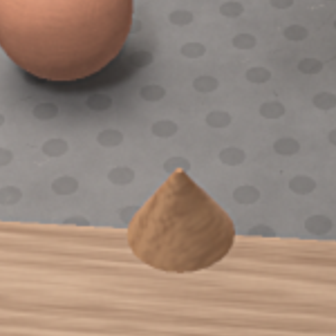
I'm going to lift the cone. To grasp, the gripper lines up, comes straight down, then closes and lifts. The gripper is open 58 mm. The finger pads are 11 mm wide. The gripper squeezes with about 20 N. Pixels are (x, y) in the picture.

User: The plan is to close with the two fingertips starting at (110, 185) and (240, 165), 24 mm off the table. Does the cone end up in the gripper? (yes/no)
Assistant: no
